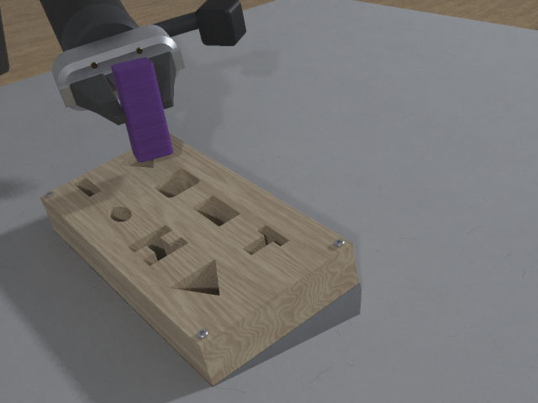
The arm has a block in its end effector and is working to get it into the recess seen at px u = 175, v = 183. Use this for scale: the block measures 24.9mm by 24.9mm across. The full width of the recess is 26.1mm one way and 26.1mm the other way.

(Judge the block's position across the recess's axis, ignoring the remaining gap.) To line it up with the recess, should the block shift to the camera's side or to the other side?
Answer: the camera's side
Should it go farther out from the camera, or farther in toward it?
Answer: Farther in toward the camera, 23.5 mm.
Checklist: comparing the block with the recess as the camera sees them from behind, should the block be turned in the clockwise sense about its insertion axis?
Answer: No
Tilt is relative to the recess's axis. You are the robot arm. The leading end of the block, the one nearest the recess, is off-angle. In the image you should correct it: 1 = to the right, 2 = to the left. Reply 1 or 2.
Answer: 1
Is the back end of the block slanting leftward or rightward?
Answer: It slants rightward.
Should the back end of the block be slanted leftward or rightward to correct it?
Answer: It should be slanted leftward.
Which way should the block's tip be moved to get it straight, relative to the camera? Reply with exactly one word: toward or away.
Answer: away
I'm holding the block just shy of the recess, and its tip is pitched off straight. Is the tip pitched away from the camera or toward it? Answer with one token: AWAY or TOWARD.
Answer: TOWARD
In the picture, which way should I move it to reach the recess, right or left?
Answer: right
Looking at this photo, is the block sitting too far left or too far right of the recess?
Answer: It's sitting too far left.
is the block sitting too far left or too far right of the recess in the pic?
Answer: too far left
